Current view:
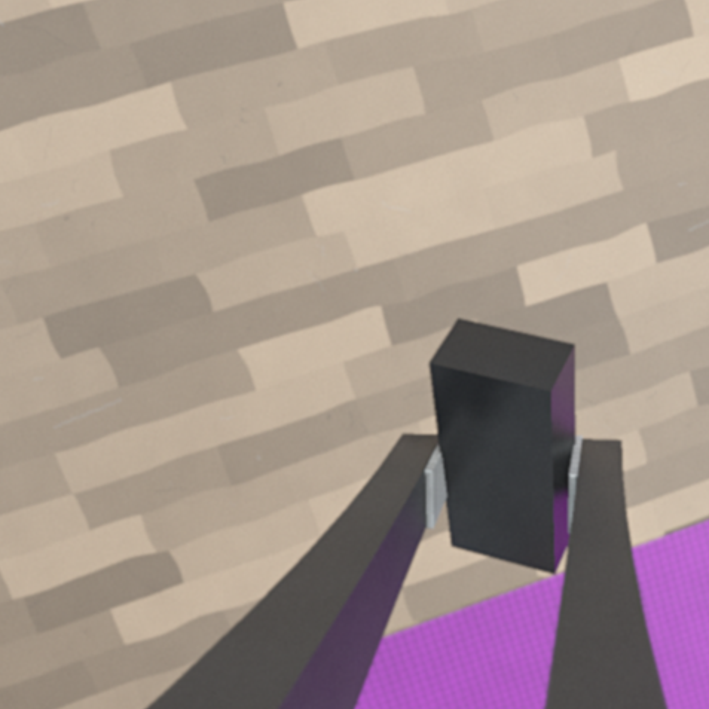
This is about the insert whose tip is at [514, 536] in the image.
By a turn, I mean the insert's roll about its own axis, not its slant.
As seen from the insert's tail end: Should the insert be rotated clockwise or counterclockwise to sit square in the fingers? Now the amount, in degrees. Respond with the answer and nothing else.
counterclockwise, 16 deg
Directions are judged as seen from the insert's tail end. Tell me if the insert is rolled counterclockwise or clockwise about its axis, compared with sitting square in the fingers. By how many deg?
clockwise, 16 deg
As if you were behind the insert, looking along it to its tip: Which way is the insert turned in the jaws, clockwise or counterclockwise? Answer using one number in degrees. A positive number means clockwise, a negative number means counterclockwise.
16
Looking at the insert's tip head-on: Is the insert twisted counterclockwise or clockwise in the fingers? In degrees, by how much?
counterclockwise, 16 deg
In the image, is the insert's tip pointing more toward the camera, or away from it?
away
